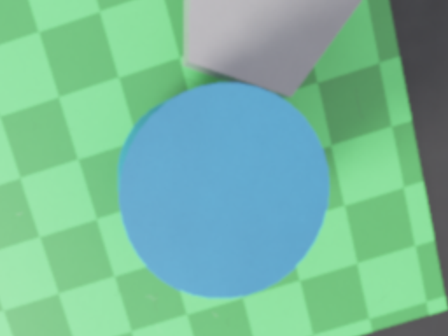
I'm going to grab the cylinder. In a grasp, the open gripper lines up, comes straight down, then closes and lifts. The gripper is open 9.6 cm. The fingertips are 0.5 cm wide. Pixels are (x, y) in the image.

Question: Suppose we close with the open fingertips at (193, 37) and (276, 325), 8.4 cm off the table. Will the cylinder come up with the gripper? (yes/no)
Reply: yes
